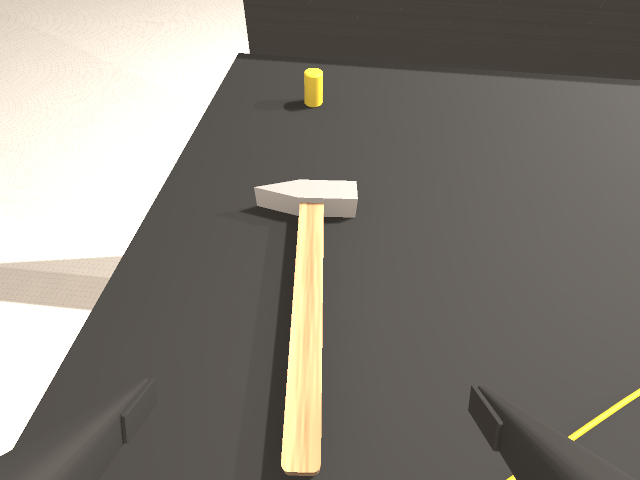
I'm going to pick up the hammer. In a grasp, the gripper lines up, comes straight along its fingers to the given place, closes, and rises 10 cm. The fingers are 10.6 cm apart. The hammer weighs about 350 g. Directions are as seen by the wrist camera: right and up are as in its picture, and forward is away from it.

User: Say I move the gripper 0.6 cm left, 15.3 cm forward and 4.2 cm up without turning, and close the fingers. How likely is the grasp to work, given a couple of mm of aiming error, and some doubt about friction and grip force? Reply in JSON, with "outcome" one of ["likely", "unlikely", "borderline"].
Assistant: {"outcome": "borderline"}

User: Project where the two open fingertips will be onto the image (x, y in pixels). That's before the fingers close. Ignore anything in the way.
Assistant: [241, 251] and [377, 255]

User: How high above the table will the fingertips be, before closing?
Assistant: 1.8 cm

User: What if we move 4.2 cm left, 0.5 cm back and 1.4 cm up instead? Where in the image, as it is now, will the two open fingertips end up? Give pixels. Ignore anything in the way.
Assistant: [20, 355] and [347, 362]

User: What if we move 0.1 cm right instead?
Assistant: [159, 390] and [471, 397]
